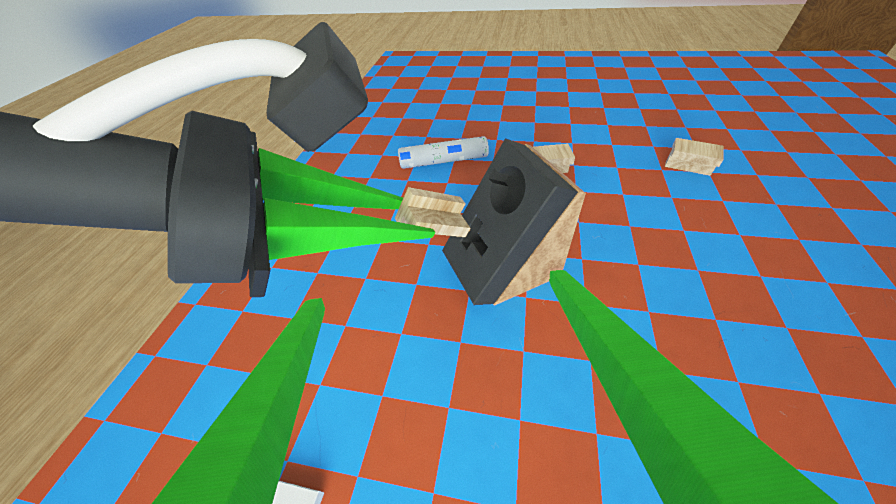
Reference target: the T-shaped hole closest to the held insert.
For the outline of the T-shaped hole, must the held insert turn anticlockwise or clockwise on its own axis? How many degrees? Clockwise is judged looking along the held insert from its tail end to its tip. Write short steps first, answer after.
Across its tip, its midline runs from (452, 234) to (468, 207)
Matched to the T-shaped hole, that would run from (452, 234) to (468, 207)
So it's rolled about 0°
So: 0 degrees
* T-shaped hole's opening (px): (475, 240)
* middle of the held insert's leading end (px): (460, 221)
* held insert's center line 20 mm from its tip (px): (439, 218)
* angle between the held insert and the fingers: 0 degrees
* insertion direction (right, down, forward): [0.80, 0.06, 0.60]
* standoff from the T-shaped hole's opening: 18.4 mm
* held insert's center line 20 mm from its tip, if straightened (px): (439, 218)
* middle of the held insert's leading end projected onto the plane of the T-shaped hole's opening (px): (477, 223)
